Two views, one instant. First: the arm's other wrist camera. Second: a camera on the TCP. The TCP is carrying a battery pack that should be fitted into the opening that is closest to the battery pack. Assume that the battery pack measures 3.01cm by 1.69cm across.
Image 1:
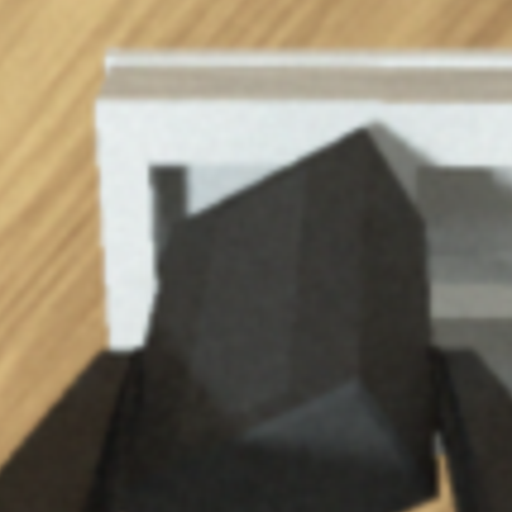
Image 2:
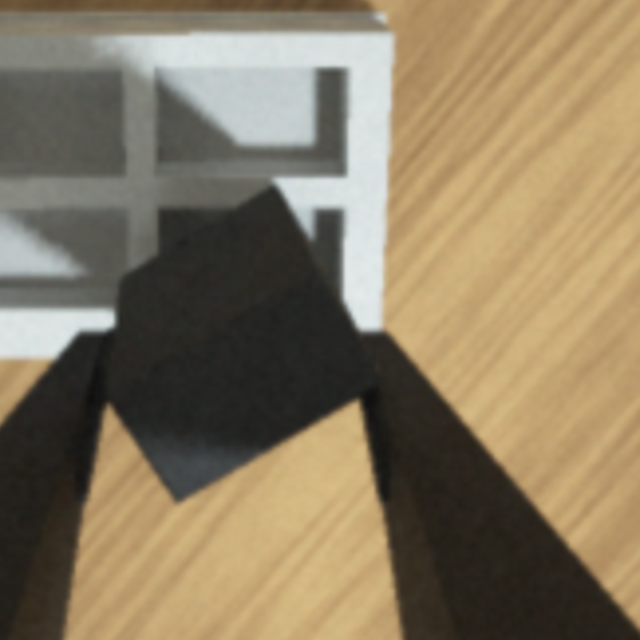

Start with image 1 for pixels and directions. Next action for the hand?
Swing the battery pack's tail end 5° to the near side, pivoting on its leading end. Turn it 31° clockwise, as seen from its tail end. Shift the battery pack 4.6 mm left and 1.7 mm to the far side. Then guide it straight in.

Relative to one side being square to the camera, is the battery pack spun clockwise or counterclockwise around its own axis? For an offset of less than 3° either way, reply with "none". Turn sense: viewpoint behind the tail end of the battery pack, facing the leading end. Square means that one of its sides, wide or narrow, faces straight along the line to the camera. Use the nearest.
Counterclockwise

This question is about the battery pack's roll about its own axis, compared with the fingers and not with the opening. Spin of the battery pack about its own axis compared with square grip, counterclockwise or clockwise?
Counterclockwise
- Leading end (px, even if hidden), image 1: (298, 221)
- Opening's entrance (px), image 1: (264, 225)
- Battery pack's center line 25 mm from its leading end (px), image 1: (289, 315)
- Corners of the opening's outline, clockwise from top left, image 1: (148, 163), (379, 165), (376, 284), (153, 282)
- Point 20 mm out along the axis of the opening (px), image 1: (259, 286)
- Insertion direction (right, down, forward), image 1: [0.02, -0.48, 0.88]
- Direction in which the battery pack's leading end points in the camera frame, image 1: [0.05, -0.55, 0.84]
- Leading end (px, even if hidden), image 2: (224, 271)
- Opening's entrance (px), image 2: (251, 258)
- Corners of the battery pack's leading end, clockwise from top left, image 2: (127, 277), (274, 188), (320, 265), (175, 351)
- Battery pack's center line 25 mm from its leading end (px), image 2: (231, 310)
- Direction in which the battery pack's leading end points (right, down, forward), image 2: [-0.05, -0.29, 0.95]
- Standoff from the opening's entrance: 2.2 mm
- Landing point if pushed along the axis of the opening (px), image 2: (223, 267)
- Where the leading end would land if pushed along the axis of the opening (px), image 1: (298, 215)
